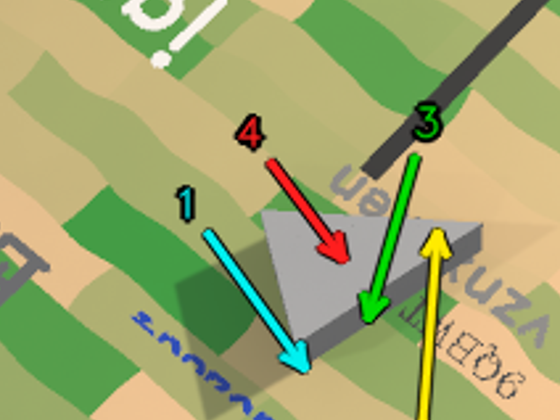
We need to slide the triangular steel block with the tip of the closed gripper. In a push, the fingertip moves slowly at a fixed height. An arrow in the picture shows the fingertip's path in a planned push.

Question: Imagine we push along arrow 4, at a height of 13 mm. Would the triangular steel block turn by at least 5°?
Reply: Yes.
